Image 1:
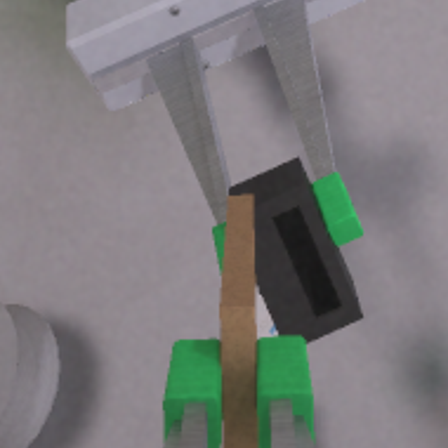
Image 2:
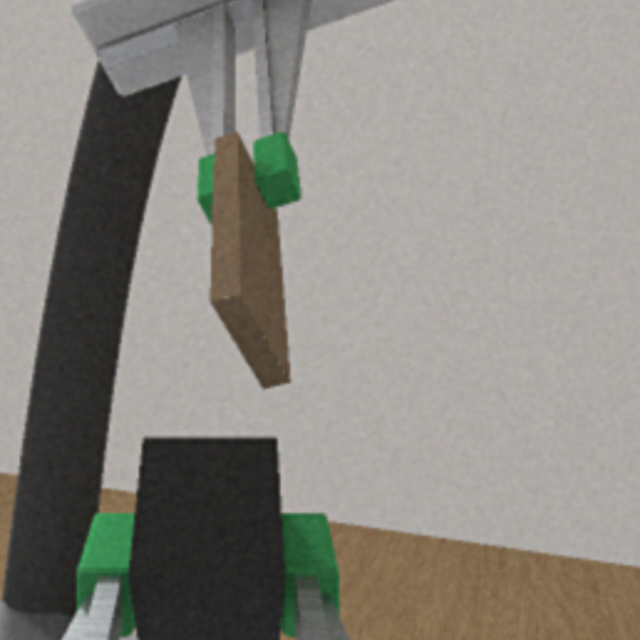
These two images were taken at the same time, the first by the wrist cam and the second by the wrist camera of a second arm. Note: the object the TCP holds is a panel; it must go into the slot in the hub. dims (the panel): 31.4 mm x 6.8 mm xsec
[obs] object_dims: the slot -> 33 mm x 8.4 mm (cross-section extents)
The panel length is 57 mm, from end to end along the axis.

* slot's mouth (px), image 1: (306, 263)
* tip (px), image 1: (242, 252)
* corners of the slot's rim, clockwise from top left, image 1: (272, 218), (297, 207), (341, 307), (316, 318)
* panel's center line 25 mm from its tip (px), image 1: (241, 301)
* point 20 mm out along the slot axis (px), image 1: (312, 297)
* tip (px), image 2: (252, 344)
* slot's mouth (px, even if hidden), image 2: (193, 501)
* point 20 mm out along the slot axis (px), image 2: (197, 413)
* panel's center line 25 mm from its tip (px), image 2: (249, 260)
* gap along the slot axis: 2.27 cm
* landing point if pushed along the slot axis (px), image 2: (255, 442)
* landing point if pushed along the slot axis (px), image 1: (242, 218)
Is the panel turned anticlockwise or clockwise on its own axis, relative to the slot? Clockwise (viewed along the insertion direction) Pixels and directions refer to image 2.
clockwise
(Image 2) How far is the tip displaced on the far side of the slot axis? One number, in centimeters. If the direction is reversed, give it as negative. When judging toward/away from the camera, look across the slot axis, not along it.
-2.05
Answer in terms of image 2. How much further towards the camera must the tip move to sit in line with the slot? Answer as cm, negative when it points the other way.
-2.05
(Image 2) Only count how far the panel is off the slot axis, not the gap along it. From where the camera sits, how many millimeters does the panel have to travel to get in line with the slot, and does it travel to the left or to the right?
12.2 mm, to the left
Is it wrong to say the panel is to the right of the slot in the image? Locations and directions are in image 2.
No
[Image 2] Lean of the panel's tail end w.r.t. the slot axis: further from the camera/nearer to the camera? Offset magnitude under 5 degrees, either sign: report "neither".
neither
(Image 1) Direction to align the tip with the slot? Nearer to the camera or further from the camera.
further
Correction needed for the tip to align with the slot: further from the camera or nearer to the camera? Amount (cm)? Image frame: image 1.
further, 1.52 cm
